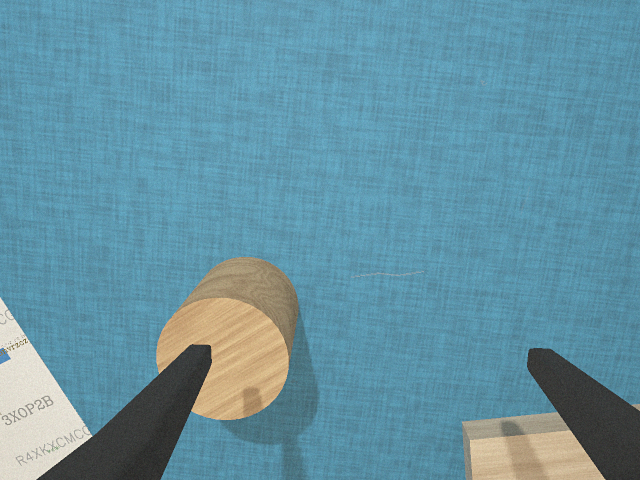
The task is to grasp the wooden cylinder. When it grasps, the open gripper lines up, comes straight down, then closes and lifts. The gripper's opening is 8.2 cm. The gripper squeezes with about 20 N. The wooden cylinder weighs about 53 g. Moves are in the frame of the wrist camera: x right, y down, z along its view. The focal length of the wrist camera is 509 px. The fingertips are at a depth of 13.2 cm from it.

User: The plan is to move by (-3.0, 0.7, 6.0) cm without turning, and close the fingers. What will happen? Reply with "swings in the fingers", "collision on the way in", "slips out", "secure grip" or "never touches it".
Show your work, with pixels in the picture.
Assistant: Open fingertips: (166, 338) and (382, 340)
Their height above the table: 3.6 cm
Way in: clear.
The fingers overlap it by 1.7 cm from their tips.
Width at the pads: 4.5 cm
Once gripped, the pads press on it head-on.
Weight: about 53 g
Center of mass: (236, 330), 0.1 cm horizontally from the middle of where it's gripped
The pads can hold that.
Answer: secure grip
